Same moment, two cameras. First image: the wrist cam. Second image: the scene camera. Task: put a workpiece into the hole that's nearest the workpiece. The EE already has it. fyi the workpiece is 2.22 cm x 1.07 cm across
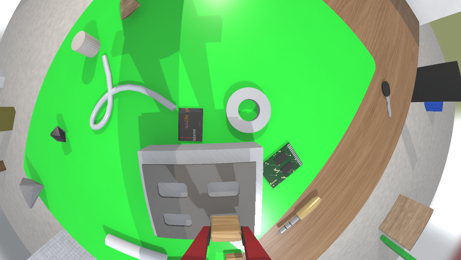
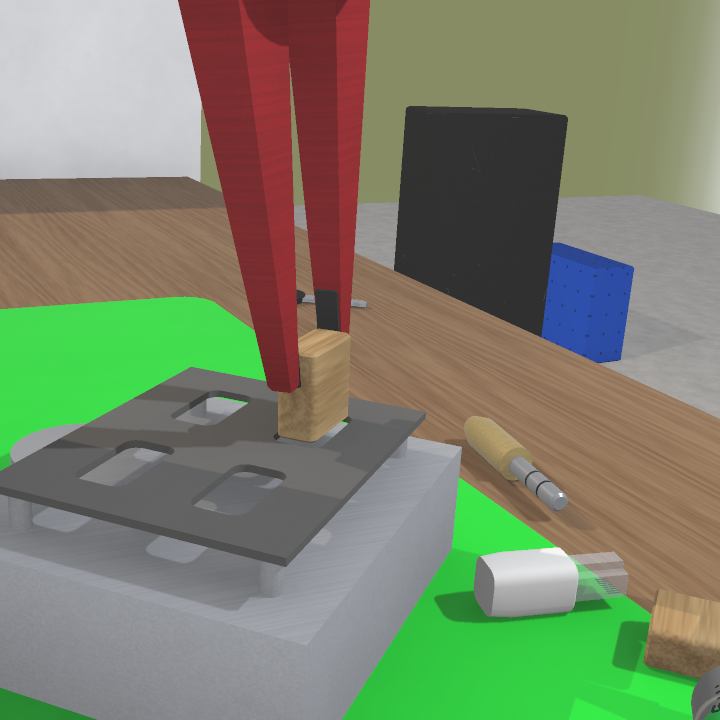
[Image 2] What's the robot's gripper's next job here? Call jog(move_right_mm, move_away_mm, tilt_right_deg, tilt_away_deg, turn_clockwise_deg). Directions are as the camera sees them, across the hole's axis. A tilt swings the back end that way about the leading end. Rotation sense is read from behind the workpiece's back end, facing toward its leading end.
jog(0.0, 0.0, 2, 0, -2)

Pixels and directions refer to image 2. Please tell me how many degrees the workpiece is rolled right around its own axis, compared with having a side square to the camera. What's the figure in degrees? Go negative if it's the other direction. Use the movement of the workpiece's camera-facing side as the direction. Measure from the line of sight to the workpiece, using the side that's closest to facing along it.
-25
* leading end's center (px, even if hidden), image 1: (224, 220)
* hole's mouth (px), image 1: (224, 220)
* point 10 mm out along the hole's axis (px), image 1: (225, 227)
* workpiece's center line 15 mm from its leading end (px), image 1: (225, 230)
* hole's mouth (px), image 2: (313, 427)
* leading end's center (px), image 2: (313, 426)
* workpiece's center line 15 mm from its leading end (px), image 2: (314, 370)
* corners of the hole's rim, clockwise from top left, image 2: (268, 439), (309, 407), (355, 417), (318, 449)
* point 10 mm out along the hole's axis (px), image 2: (315, 391)
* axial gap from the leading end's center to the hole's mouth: 0.3 mm
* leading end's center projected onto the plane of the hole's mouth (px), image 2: (313, 427)
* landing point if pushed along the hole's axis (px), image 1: (224, 220)
